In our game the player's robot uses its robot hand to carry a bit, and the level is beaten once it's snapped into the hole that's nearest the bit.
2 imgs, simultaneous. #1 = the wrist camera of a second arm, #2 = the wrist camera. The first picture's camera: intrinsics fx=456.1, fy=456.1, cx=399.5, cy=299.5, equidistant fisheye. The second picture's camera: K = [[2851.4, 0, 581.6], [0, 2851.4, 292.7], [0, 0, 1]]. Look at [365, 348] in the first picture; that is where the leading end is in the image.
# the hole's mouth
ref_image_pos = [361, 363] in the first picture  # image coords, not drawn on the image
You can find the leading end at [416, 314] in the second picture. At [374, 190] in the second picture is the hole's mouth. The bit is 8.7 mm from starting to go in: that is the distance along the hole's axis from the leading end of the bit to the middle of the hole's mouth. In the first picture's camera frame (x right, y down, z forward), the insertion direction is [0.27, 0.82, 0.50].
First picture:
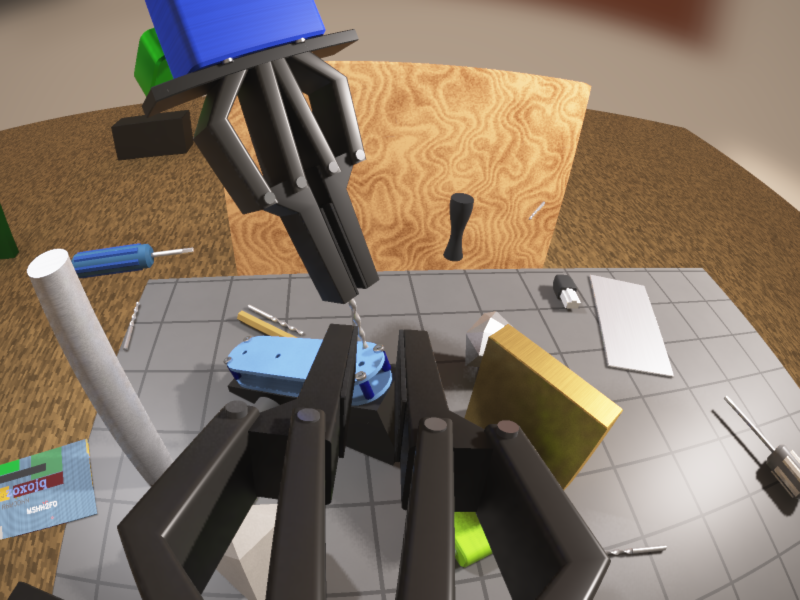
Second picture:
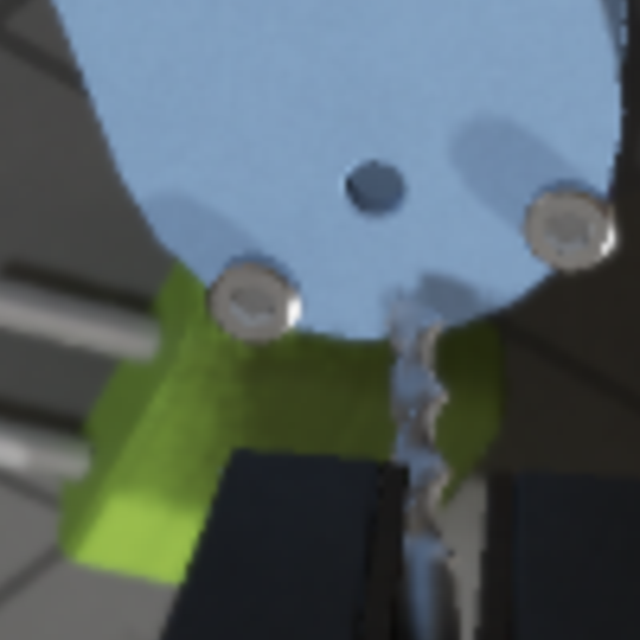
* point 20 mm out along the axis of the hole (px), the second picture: [339, 346]
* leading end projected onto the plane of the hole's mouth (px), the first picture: [370, 361]
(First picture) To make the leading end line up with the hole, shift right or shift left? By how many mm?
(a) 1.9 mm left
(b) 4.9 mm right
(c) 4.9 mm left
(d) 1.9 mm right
c
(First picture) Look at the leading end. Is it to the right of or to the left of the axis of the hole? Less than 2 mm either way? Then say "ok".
right
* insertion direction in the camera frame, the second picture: [0.03, -0.46, 0.89]
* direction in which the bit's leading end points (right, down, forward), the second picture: [-0.07, -0.47, 0.88]
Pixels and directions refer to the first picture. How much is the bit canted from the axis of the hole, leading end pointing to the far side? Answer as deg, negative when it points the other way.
-2.7
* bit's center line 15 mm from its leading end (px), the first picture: [357, 321]
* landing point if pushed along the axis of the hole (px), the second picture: [427, 248]
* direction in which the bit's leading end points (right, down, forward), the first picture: [0.21, 0.87, 0.45]
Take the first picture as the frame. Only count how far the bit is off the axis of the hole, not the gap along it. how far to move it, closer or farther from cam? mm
farther, 1.6 mm
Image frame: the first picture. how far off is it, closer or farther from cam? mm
closer, 1.6 mm
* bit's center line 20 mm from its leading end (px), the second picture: [422, 493]
